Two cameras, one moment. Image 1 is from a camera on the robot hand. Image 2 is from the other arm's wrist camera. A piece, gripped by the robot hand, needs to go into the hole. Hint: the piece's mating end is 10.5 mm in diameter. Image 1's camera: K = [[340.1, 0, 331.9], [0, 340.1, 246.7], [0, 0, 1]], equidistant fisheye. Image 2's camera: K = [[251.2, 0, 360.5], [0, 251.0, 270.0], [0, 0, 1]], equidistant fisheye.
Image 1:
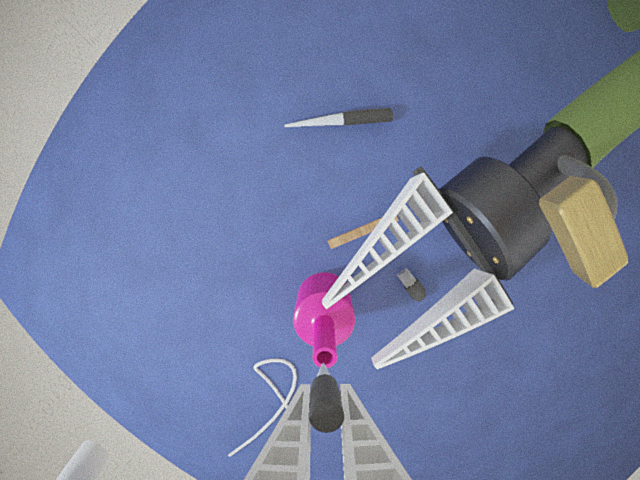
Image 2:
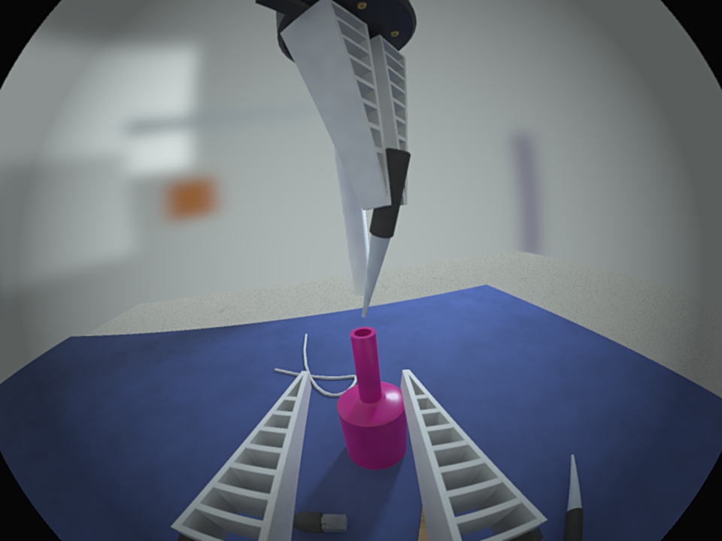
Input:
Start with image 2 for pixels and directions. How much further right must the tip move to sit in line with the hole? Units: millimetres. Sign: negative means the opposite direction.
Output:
-1.6
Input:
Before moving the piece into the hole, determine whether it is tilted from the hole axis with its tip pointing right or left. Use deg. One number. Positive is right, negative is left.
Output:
-15
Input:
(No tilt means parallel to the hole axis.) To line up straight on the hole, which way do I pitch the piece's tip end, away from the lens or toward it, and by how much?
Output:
Toward the lens, 14°
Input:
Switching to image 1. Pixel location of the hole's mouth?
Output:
[324, 357]
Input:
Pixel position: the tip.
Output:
[323, 365]
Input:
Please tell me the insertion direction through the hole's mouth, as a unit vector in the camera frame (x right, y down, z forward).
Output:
[-0.03, -0.22, 0.98]
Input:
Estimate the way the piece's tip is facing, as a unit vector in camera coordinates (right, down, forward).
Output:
[-0.04, 0.14, 0.99]
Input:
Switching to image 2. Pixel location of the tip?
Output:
[363, 316]
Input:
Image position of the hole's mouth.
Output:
[362, 332]
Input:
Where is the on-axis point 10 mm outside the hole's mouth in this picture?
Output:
[361, 317]
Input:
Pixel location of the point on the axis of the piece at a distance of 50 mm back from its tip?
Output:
[380, 237]
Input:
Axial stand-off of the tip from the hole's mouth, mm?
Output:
10.7 mm
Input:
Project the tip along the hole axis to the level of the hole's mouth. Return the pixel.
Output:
[365, 332]
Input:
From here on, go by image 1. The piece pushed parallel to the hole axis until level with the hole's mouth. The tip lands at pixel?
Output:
[323, 356]
